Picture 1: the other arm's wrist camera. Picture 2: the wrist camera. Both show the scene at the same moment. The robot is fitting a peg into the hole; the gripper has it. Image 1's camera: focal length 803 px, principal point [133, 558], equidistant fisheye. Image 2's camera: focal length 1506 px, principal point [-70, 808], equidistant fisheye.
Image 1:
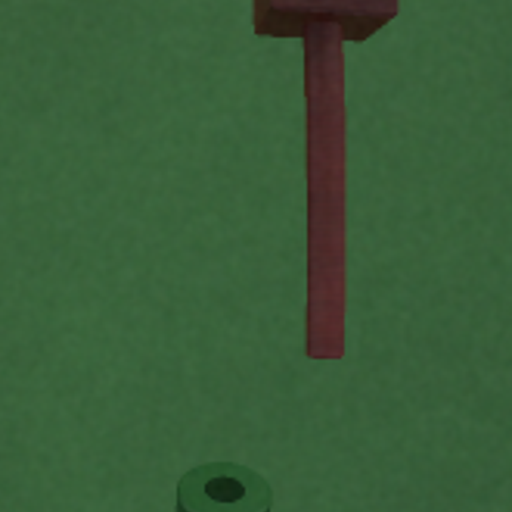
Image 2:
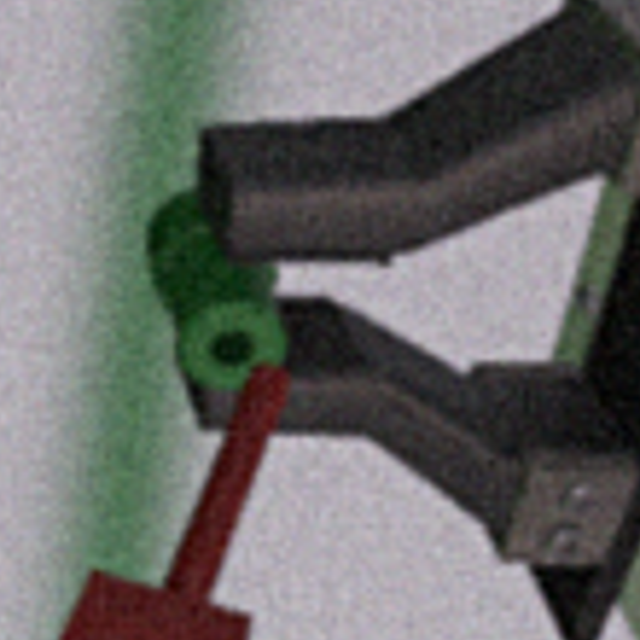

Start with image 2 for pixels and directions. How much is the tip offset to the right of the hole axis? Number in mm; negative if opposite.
3.0
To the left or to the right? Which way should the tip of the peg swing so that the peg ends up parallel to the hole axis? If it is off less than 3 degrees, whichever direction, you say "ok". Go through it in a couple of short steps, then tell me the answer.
Tip at [269, 379]
30 mm back along its center line: [189, 583]
If it were straight, that would be at [321, 597]
The difference has a component of 126.1 px to the left
At about 11.99 px/mm, that's 126.1 / 11.99 = 10.5 mm
Its back end leans asin(10.5 / 30) = 20° that way, so its tip points to the right
Answer: Left
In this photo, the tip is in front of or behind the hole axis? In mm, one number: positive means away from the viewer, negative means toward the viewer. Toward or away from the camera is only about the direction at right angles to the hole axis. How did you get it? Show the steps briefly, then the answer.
Image 2: tip at [269, 379], hole at [232, 348]
Image 1: tip at [324, 356], hole at [224, 489]
Let g be the gap along the axis, d the offset away from image 2's camera, and s the offset to the right in image 2
s ≈ 3.0 mm
In image 2 it looks 3.6 mm out along the axis: 0.59 g + 0.8 d - 0.01 s = 3.6
In image 1 it looks 15.8 mm out along the axis: 0.77 g - 0.28 d - 0.57 s = 15.8
Solving: g = 19.2 mm, d = -9.6 mm
Answer: -9.6
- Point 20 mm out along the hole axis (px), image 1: [236, 349]
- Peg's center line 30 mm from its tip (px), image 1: [324, 88]
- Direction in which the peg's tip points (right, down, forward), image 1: [0.03, 0.92, 0.40]
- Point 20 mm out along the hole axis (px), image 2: [258, 463]
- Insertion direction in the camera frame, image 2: [0.01, -0.80, 0.60]
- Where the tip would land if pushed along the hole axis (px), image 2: [241, 272]
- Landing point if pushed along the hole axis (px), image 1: [303, 489]
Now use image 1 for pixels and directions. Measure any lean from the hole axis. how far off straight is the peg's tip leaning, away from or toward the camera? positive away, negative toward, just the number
-20°
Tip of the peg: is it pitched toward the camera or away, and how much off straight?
Toward, 20°
